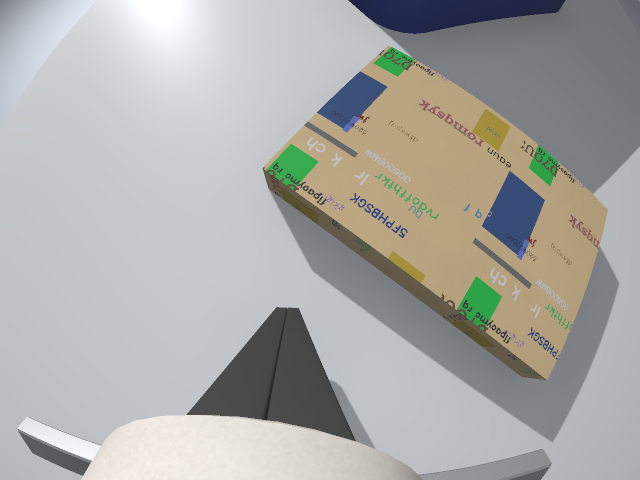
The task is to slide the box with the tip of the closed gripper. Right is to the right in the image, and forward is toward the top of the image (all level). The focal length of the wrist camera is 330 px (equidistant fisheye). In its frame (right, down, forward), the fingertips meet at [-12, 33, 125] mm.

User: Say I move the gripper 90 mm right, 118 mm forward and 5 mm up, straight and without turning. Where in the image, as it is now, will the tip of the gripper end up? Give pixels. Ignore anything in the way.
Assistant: [463, 89]

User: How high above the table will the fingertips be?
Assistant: 17 mm

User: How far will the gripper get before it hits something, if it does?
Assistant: About 36 mm
